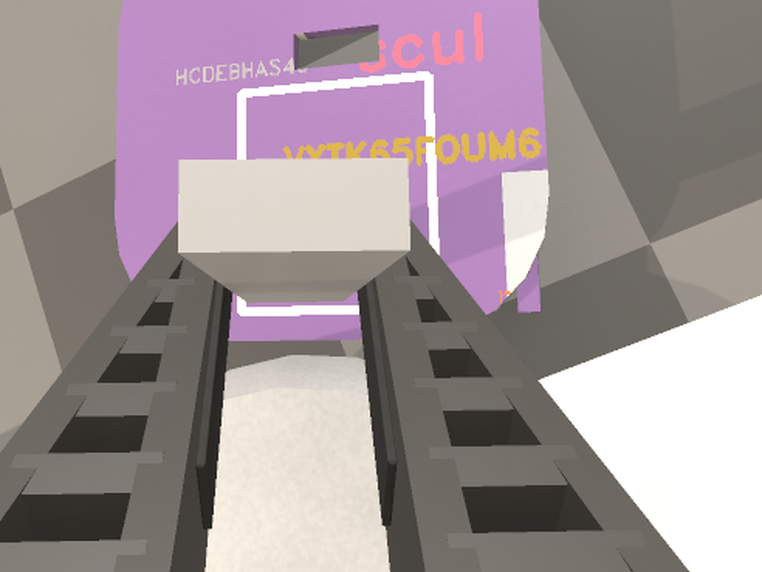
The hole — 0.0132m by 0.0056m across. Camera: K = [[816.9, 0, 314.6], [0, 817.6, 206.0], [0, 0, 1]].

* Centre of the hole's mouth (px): (335,47)
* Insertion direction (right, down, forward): [0.27, 0.13, 0.95]
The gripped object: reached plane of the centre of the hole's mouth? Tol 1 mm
No
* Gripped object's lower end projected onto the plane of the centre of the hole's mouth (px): (315,285)
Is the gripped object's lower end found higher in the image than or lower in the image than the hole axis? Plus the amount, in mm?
Lower, 35.7 mm
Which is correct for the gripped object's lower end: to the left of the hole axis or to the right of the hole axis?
Left
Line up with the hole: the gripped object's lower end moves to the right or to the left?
Right
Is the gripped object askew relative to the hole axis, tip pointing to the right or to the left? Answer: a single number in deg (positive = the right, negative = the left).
-17
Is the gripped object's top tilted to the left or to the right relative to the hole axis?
Right
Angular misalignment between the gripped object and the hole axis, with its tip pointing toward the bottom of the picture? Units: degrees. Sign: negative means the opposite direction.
1
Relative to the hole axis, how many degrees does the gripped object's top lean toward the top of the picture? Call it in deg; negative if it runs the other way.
1
